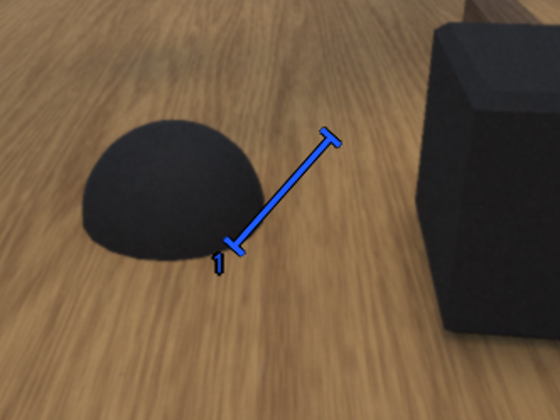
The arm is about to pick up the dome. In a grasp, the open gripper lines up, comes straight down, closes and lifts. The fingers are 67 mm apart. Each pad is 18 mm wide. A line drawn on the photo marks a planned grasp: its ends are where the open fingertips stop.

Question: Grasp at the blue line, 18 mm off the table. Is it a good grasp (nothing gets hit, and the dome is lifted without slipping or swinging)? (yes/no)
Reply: no
